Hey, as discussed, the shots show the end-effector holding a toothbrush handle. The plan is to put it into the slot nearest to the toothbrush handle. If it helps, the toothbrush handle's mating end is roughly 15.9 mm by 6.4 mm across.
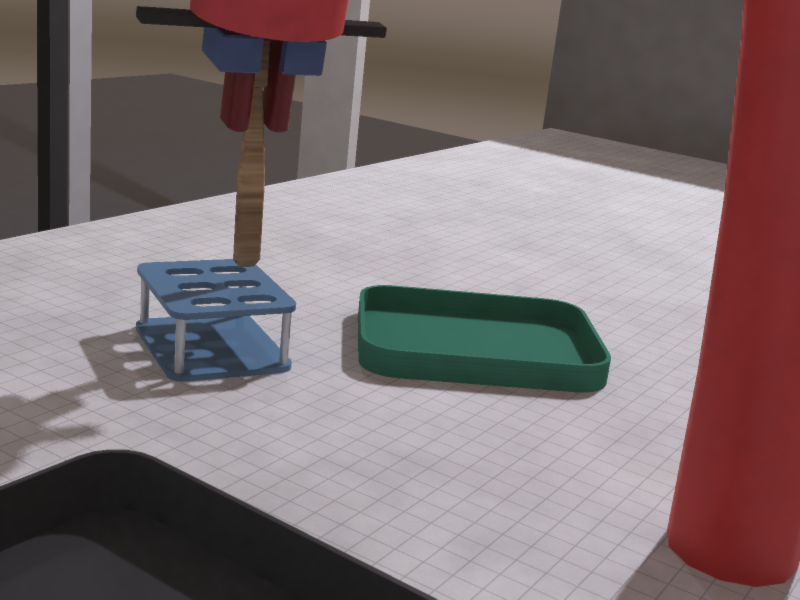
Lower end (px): (246, 265)
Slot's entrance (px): (241, 283)
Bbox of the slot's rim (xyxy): [222, 279, 260, 288]
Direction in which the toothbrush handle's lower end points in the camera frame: [-0.10, 0.94, 0.33]
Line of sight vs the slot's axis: 71 degrees
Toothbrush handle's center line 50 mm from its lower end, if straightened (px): (251, 180)
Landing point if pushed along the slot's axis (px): (245, 280)

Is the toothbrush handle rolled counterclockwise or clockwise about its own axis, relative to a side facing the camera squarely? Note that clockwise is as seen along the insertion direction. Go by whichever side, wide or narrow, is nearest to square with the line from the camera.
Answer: Counterclockwise

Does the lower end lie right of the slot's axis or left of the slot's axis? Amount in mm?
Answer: Right, 2.0 mm

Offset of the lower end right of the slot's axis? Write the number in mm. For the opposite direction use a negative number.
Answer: +2.0

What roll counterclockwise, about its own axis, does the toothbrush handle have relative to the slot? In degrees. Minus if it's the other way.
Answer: 0

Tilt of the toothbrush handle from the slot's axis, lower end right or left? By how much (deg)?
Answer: 0 degrees

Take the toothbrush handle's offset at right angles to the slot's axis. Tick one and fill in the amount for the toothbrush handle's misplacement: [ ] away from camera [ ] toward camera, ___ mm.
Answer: Away from camera, 6.8 mm

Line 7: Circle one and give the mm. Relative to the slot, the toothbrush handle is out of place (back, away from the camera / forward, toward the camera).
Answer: Back, away from the camera, 6.8 mm
